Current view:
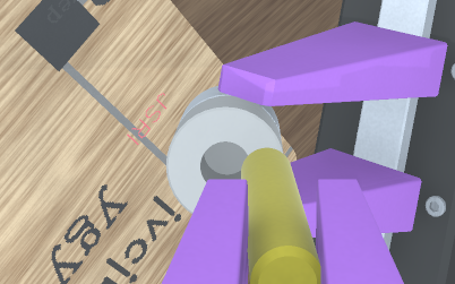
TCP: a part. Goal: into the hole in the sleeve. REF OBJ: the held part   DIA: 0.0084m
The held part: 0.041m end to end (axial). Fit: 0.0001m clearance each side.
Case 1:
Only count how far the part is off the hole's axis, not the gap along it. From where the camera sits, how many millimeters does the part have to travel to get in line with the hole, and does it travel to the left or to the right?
7 mm, to the left

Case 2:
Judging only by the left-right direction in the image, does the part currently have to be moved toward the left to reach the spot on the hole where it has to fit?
Yes

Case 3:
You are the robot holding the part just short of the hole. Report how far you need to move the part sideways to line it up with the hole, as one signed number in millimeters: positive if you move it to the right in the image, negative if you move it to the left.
-7 mm

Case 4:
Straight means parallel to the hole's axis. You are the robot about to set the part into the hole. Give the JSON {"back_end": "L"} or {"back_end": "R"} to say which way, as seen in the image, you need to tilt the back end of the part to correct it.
{"back_end": "L"}

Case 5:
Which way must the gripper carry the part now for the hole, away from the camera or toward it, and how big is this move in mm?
Away from the camera, 1 mm.

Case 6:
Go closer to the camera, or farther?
Farther.

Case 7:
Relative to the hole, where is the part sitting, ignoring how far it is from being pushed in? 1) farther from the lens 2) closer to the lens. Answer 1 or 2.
2
